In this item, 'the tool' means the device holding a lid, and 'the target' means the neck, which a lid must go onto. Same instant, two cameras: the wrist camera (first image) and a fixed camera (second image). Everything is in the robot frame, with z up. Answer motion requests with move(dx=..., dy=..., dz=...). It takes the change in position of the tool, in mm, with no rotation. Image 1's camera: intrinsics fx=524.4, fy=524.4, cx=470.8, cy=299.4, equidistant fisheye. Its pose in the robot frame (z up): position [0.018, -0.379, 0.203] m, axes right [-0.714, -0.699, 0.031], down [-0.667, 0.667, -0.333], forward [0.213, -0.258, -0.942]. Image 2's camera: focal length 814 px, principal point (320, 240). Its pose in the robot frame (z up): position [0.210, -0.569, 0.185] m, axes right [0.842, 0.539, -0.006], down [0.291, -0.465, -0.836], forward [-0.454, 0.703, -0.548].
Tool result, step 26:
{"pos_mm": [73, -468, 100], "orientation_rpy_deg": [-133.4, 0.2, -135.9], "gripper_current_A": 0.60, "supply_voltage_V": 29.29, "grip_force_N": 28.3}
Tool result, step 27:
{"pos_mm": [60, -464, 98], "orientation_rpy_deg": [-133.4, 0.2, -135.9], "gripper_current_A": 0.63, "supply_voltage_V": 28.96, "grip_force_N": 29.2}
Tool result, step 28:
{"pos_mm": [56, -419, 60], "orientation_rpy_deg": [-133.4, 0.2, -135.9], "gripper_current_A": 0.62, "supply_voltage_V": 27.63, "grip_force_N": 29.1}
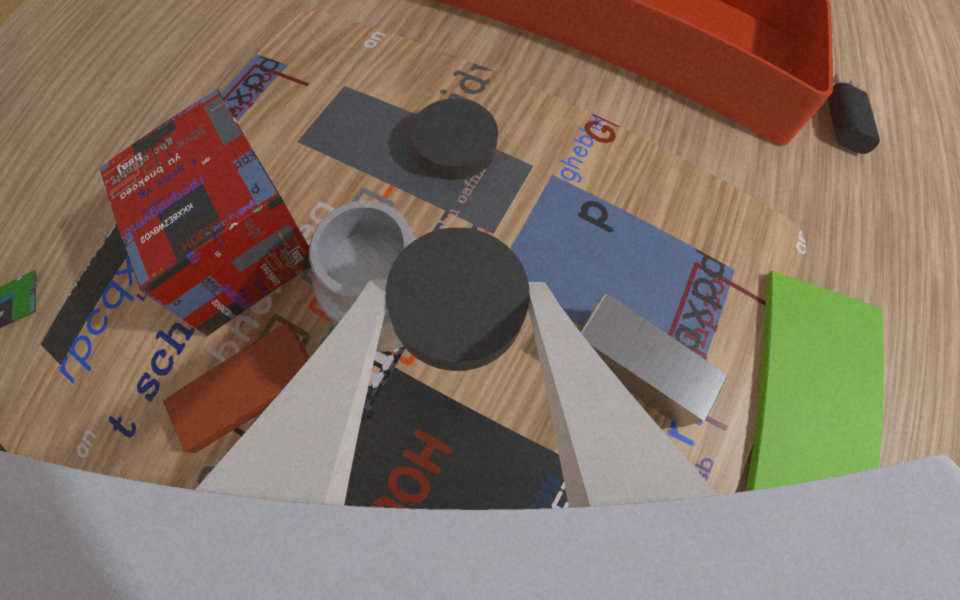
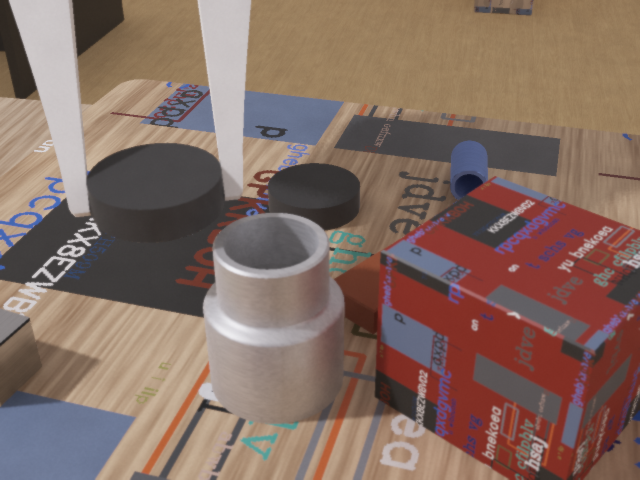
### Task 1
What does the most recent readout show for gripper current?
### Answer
0.62 A

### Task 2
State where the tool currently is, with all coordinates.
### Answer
[56, -419, 60]

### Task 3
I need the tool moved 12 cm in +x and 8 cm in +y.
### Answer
move(dx=120, dy=80, dz=0)

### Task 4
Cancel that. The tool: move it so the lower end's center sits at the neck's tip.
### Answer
move(dx=37, dy=7, dz=-4)

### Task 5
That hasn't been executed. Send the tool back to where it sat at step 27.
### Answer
move(dx=4, dy=-45, dz=38)
